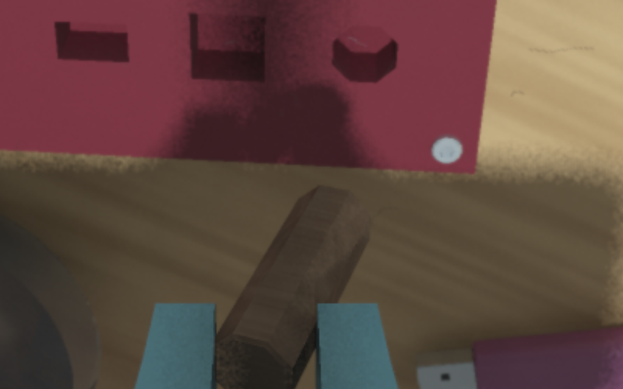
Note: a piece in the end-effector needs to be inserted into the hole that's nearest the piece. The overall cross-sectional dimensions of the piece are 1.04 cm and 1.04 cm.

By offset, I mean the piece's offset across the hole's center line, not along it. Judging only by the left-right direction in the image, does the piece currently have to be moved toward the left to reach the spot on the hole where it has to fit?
No
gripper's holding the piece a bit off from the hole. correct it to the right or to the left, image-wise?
to the right
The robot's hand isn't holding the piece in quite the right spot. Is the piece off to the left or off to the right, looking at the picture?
It's off to the left.
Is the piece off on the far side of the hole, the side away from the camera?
Yes
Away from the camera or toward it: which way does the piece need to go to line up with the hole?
toward
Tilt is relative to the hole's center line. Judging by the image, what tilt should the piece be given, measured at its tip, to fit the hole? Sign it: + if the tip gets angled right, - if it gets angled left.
-16.0°
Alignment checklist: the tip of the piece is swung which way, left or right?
right
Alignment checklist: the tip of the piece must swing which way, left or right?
left
